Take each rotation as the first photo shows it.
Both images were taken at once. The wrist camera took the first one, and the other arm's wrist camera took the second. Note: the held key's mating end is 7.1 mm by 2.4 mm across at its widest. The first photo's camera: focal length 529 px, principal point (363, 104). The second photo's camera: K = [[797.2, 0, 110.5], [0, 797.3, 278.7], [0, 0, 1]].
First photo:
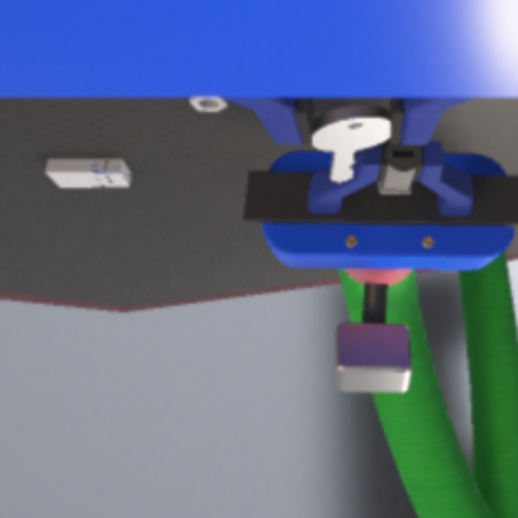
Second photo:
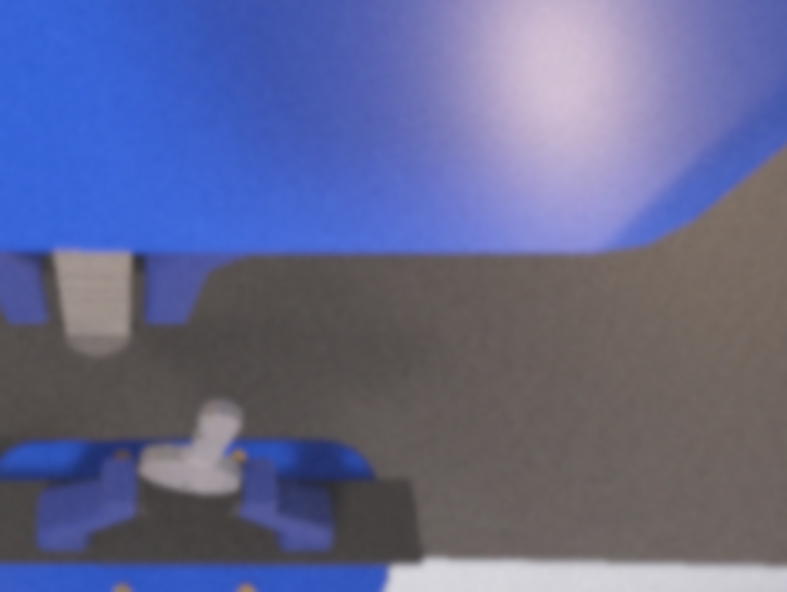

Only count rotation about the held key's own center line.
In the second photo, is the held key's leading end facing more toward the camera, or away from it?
Toward
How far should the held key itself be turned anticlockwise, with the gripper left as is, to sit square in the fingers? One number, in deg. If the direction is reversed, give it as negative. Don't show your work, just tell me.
-10
